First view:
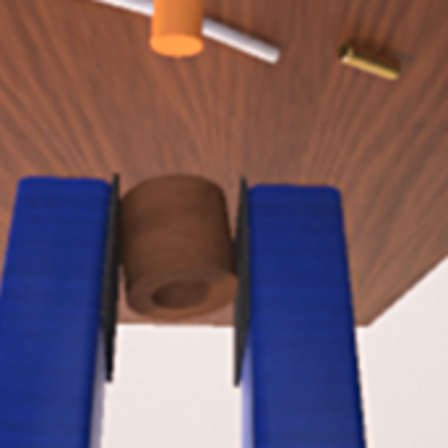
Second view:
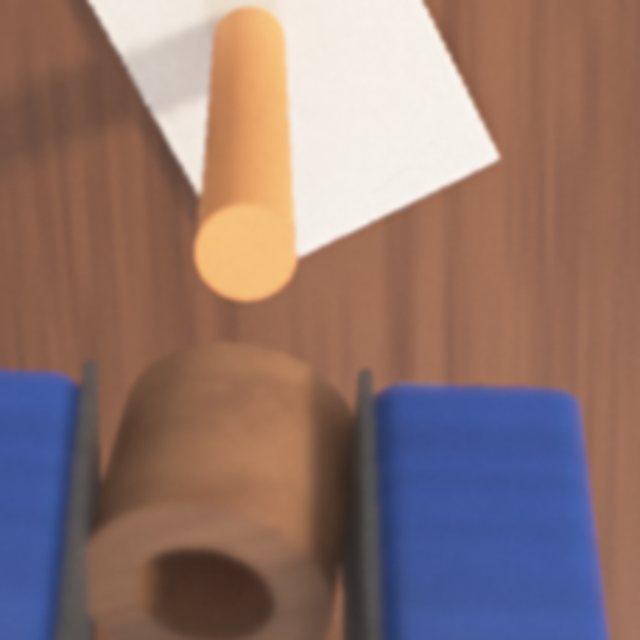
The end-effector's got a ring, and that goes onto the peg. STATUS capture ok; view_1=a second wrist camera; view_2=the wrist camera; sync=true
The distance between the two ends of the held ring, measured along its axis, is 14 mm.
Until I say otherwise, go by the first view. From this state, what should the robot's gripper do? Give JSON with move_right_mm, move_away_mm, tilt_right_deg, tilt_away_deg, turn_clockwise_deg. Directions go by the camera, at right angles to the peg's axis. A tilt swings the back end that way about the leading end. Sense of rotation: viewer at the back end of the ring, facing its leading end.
{"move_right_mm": -0.1, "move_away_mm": 2.7, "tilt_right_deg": -8, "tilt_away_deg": 19, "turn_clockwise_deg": 0}
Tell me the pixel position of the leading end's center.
[171, 204]
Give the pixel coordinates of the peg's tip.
[176, 45]
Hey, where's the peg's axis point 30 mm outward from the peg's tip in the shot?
[170, 240]
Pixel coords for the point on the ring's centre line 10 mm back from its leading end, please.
[179, 266]
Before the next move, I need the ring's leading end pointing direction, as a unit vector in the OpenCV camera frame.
[-0.12, -0.80, 0.58]
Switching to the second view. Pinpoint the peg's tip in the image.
[246, 252]
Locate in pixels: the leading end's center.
[241, 429]
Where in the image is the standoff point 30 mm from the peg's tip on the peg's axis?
[244, 422]
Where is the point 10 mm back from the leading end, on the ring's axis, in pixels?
[216, 542]
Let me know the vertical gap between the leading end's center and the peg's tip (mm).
25 mm
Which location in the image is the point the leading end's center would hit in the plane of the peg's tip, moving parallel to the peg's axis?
[243, 285]
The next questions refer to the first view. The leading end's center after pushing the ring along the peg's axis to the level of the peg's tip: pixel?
[177, 38]
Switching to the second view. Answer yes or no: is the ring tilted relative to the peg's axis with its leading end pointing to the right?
yes
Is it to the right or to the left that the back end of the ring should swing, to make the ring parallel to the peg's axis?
right
